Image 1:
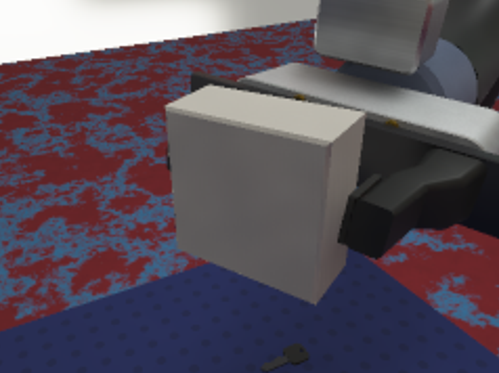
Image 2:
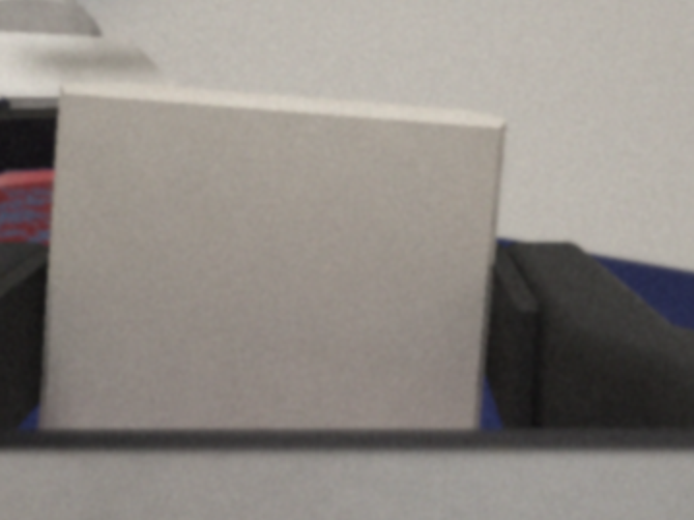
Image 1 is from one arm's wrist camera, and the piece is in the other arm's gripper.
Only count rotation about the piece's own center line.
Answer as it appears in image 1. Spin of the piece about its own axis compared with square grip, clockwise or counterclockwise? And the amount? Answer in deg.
5° counterclockwise

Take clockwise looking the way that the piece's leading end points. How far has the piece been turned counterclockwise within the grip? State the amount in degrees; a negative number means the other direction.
-5

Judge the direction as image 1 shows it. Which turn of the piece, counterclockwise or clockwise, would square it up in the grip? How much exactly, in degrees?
5° clockwise

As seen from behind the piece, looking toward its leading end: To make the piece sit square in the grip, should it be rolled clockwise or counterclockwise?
Counterclockwise
